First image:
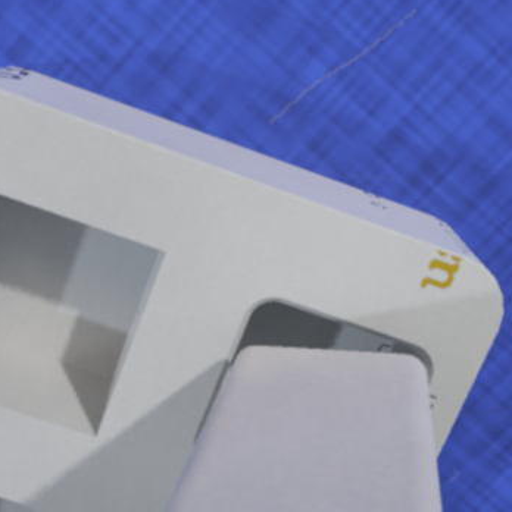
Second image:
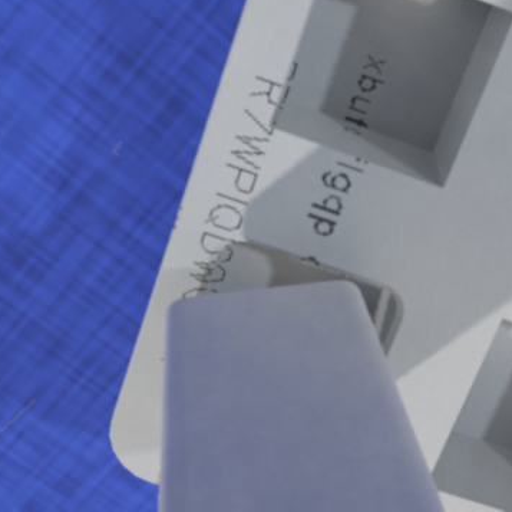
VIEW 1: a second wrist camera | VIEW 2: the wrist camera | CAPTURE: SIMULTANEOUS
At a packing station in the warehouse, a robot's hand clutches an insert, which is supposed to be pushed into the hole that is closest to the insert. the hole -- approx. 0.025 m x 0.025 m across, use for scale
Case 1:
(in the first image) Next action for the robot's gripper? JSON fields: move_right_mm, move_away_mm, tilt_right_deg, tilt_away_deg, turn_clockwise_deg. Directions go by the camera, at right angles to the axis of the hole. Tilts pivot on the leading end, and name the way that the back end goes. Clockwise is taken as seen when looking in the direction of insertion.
{"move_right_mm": -1.4, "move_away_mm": -1.0, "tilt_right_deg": 10, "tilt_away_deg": 7, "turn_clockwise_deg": 21}
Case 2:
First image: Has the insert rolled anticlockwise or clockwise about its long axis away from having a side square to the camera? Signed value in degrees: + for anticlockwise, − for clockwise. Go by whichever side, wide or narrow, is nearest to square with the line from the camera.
7.6
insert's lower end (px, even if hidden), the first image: (329, 435)
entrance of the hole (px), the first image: (312, 408)
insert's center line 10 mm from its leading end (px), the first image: (323, 474)
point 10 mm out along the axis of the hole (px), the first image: (320, 449)
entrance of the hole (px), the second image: (284, 348)
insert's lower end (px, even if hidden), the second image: (268, 365)
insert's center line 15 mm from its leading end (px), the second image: (280, 443)
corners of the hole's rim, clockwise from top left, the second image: (223, 236), (404, 297), (340, 450), (169, 397)
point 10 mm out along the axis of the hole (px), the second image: (277, 388)
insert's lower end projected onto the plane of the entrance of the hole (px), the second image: (272, 343)
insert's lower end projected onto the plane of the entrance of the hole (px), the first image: (323, 412)
